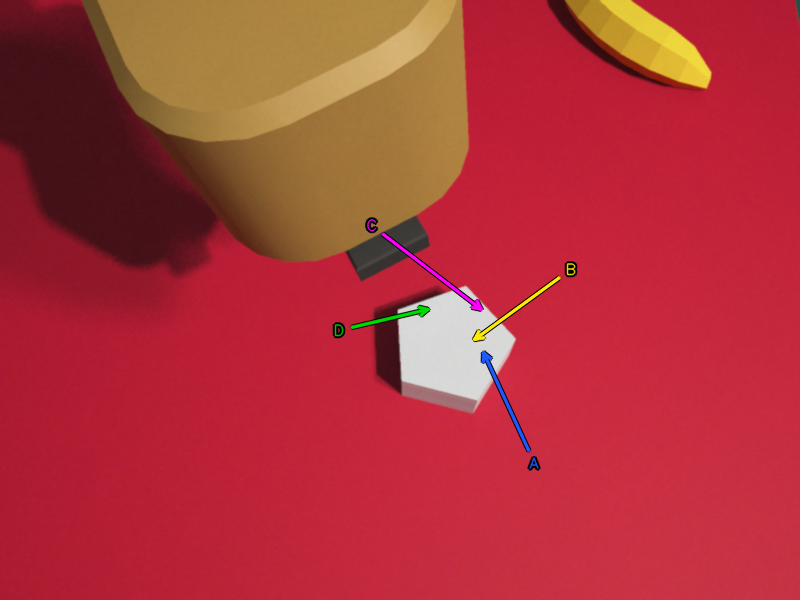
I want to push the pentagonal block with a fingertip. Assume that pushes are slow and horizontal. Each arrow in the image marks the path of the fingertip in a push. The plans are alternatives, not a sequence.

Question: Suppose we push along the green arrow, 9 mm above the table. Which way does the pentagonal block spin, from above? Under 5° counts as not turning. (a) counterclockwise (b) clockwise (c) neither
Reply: b

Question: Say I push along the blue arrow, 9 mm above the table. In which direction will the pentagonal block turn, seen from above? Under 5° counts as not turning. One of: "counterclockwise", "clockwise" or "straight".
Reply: counterclockwise
